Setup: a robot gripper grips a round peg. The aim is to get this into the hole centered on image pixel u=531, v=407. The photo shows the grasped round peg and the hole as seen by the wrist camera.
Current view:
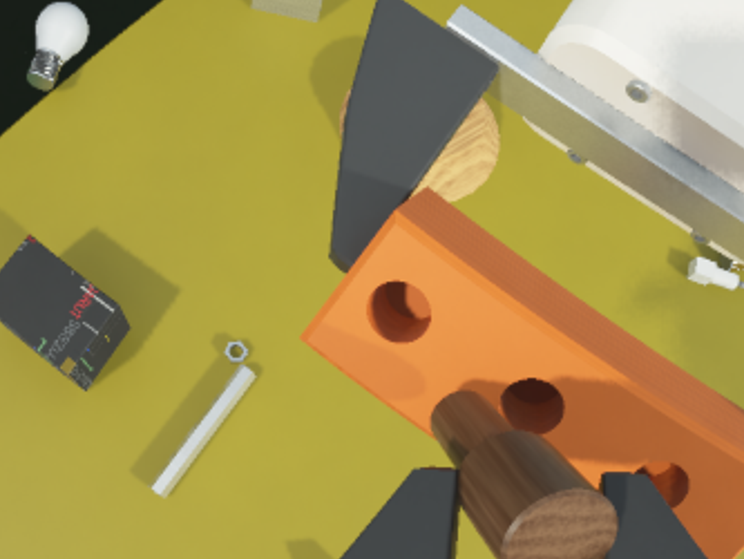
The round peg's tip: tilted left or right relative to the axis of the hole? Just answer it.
left
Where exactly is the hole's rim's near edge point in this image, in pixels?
x=537, y=378
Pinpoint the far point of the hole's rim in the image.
x=525, y=435
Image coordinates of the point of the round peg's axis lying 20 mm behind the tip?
x=509, y=479
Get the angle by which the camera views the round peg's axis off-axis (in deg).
32
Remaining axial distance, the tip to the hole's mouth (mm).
4.5 mm
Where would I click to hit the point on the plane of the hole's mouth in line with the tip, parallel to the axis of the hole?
x=462, y=403
